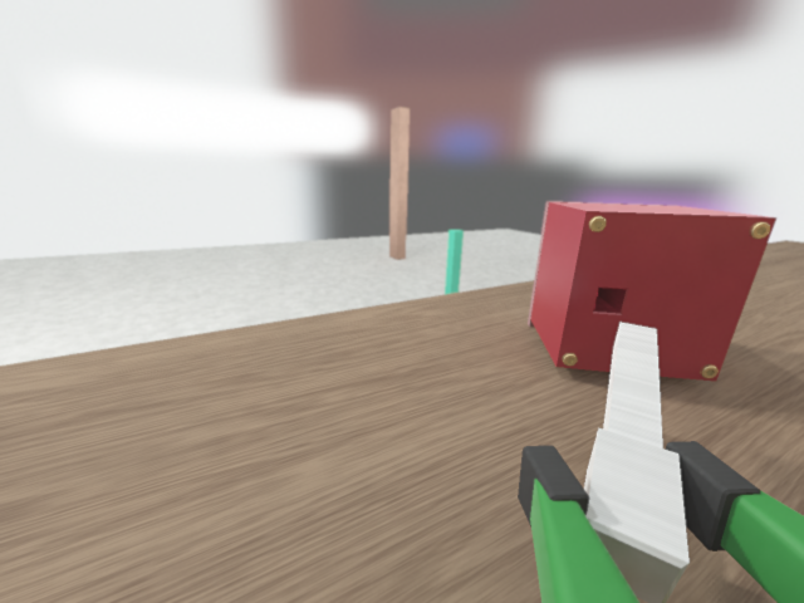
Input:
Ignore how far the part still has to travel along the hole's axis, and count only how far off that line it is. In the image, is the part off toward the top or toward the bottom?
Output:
Bottom
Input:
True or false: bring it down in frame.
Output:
False
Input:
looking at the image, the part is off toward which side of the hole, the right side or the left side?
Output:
the left side
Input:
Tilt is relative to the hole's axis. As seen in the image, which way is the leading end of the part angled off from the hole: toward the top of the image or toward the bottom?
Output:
top
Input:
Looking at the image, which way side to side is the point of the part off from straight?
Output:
Right
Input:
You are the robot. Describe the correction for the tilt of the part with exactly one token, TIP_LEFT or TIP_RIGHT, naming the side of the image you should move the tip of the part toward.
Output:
TIP_LEFT
